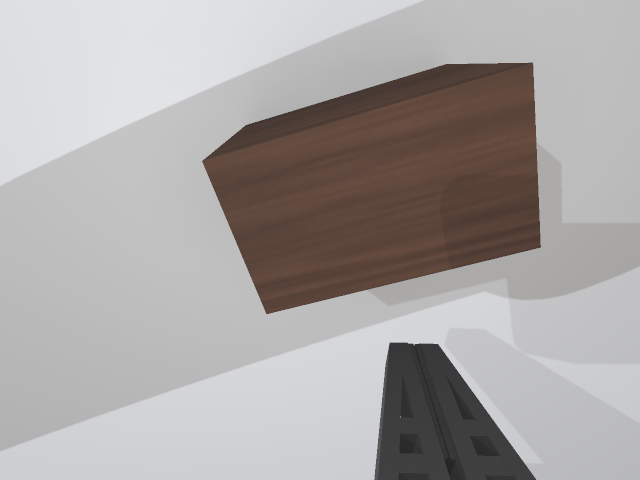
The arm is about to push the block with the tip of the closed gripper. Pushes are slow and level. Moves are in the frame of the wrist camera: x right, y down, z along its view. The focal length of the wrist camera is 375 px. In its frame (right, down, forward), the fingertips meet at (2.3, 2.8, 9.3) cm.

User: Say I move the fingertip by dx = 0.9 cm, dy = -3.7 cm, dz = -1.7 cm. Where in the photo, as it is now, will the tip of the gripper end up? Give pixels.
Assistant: (478, 199)

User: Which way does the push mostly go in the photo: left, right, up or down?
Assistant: up

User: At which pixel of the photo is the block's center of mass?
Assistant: (366, 175)

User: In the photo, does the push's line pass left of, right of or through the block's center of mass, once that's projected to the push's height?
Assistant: Right of it

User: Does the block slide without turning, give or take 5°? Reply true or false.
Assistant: false

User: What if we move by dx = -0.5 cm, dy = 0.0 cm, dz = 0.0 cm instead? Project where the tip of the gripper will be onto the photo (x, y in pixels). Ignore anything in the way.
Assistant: (393, 354)

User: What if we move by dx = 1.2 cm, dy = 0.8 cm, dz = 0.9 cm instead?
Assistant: (447, 374)

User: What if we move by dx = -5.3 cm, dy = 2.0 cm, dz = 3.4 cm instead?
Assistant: (231, 384)
